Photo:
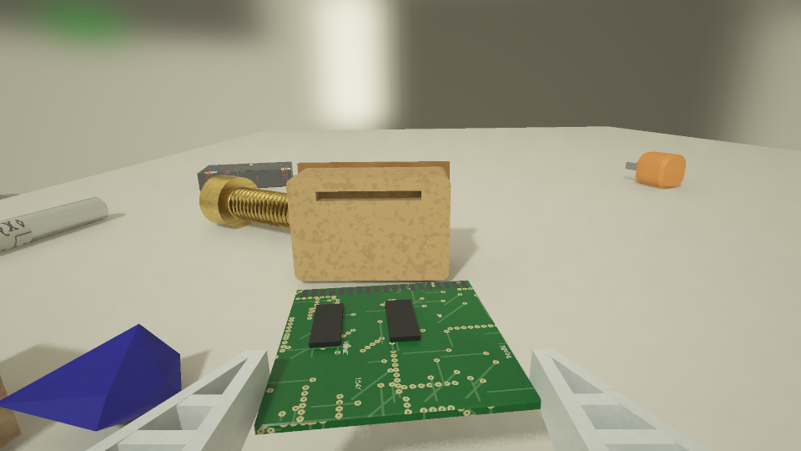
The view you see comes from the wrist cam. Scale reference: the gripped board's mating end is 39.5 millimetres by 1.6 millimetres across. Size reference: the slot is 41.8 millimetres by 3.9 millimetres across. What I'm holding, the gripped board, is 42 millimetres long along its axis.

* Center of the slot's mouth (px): (368, 196)
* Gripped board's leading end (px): (384, 287)
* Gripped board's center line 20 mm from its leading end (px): (390, 333)
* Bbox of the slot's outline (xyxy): [315, 190, 421, 201]
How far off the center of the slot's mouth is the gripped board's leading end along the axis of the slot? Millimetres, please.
Can't tell exactly from nearly end-on: about 67 to 84 mm. A side view would settle it.
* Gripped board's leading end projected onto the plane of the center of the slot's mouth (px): (394, 208)
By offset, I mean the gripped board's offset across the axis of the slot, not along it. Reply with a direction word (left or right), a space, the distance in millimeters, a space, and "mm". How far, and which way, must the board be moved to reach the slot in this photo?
left 10.4 mm
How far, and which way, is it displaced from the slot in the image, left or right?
10.4 mm right
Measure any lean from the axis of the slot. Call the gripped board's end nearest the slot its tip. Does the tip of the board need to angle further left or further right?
Further right
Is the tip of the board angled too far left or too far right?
Too far left
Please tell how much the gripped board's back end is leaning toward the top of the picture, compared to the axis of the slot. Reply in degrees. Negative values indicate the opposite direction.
+0.3
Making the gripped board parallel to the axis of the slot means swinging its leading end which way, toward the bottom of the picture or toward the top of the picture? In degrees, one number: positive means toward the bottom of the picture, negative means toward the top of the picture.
-0.3
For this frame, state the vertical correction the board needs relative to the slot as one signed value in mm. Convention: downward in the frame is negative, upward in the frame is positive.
+5.0 mm
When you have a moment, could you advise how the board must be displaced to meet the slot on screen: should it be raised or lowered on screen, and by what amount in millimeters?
Raised, 5.0 mm
